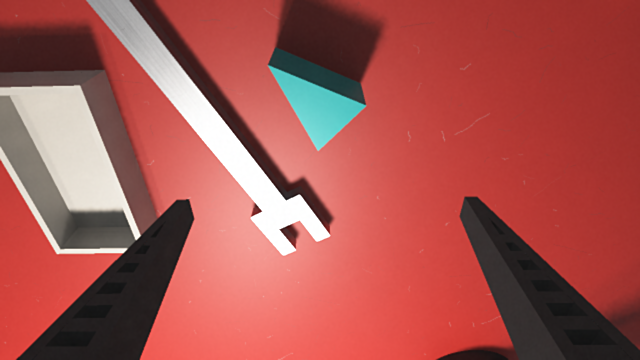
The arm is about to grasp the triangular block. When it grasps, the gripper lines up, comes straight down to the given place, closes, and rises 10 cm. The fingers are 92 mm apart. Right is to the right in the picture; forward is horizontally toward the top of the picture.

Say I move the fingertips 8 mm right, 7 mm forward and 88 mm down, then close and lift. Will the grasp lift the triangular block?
Yes.

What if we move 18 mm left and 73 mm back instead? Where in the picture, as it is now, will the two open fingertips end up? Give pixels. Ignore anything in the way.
[184, 335] and [387, 334]

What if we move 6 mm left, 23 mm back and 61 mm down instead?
[224, 169] and [403, 168]
